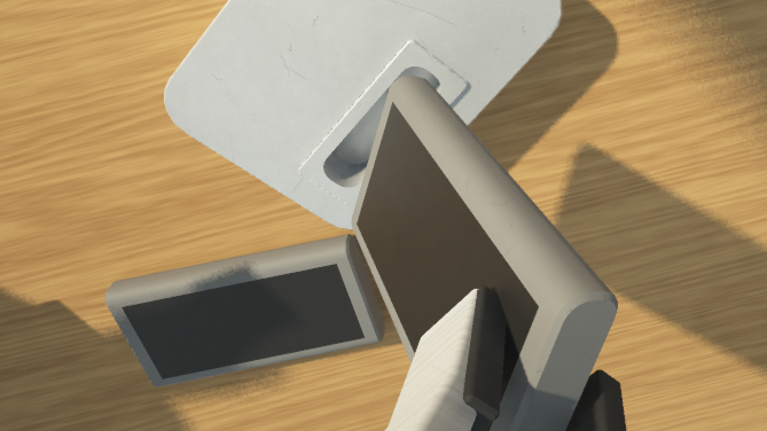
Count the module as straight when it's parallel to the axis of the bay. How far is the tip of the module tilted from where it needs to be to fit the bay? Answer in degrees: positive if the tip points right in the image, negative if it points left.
-23°

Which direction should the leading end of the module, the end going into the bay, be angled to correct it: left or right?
right

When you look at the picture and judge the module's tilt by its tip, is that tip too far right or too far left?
The tip is too far left.

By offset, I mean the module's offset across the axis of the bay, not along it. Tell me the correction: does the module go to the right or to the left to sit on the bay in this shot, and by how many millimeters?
To the left, 4.4 millimeters

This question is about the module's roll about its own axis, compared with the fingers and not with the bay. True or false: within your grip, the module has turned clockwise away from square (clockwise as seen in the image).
False

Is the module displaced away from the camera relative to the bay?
No

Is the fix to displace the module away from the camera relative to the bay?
Yes

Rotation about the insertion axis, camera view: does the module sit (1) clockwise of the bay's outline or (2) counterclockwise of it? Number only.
2

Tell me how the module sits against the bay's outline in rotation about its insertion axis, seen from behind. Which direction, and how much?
Counterclockwise, 22 degrees
